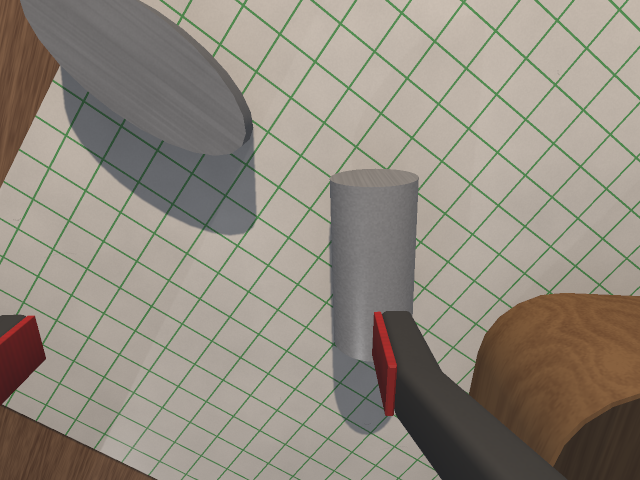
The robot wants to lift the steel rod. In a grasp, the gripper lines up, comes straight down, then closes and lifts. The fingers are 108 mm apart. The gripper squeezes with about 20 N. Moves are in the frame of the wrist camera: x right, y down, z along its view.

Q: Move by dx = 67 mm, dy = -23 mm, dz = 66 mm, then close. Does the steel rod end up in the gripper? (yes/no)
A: yes
